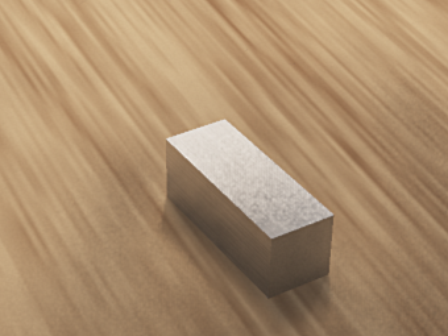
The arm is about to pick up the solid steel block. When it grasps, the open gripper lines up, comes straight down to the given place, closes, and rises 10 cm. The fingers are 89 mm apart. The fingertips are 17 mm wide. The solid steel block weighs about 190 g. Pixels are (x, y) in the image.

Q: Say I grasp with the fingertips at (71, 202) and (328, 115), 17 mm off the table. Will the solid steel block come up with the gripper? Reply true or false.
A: true
